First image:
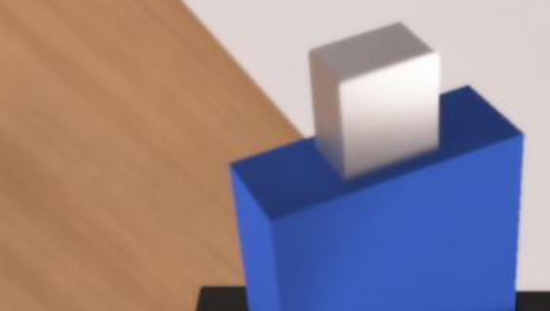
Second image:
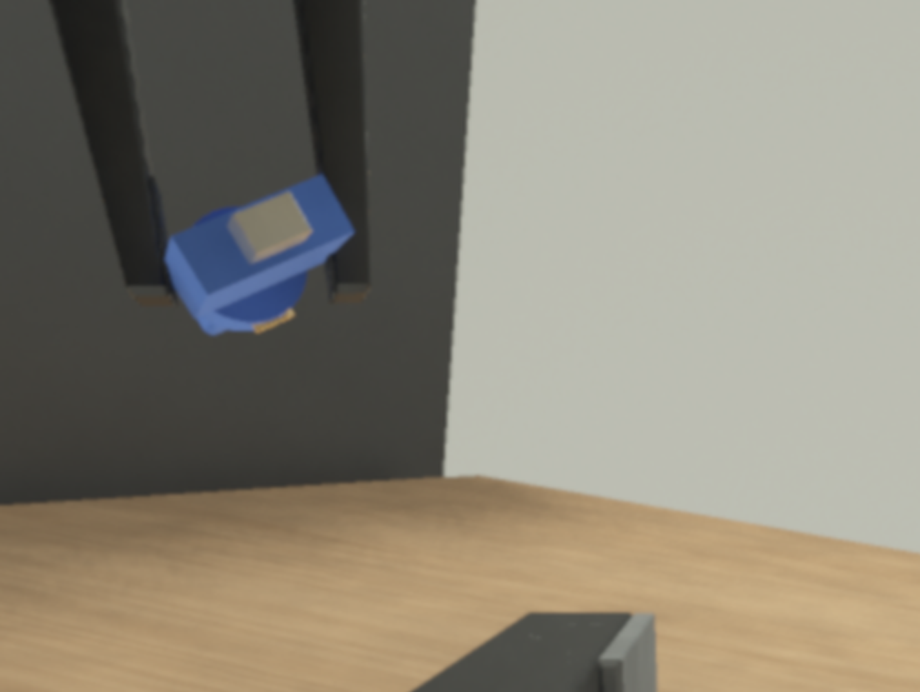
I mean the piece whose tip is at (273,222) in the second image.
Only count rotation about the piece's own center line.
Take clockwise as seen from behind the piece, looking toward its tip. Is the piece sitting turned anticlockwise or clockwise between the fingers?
Clockwise
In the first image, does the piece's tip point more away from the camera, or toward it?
Toward
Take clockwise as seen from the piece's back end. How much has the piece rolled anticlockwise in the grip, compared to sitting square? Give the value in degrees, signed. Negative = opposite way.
-23.5
